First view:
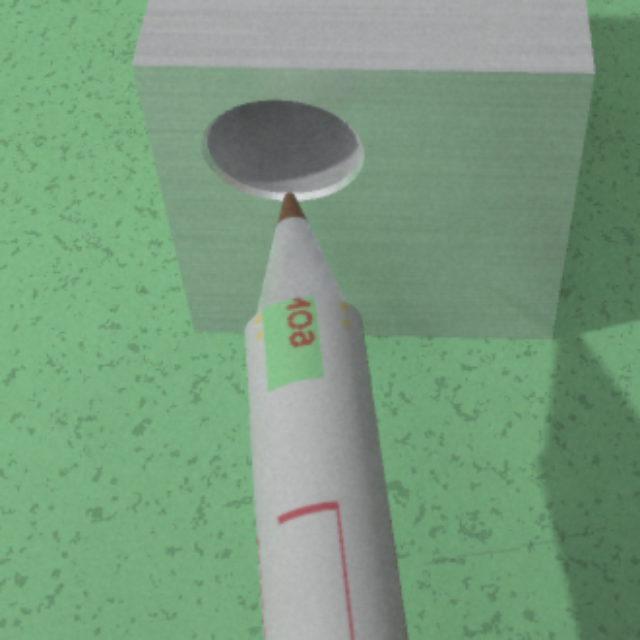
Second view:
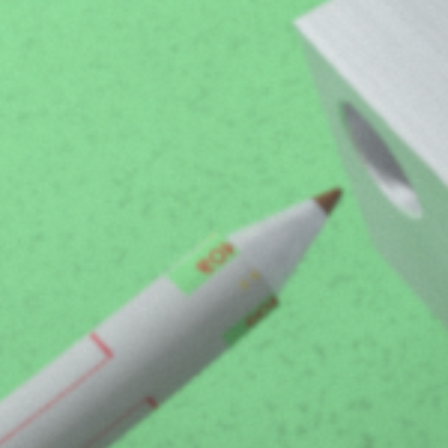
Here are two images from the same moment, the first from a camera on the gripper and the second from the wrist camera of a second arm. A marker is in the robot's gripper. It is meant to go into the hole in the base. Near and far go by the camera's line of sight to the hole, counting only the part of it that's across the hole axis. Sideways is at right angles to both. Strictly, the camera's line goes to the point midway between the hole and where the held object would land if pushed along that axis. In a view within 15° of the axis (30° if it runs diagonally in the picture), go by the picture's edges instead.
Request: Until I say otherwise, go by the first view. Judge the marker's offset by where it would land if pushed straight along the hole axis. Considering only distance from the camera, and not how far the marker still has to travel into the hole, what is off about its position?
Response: It is too close to the camera

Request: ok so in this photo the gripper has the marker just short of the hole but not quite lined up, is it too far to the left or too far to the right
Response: too far to the right

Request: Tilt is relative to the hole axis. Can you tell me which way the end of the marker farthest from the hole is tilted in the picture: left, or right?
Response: Right
